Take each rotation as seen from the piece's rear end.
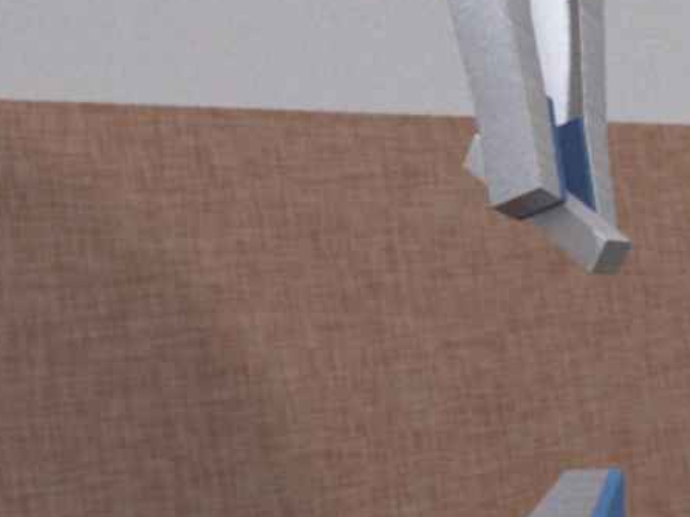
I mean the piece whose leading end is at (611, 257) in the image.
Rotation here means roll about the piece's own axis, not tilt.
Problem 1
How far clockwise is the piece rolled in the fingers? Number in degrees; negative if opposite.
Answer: 15.0
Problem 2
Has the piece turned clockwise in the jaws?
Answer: yes
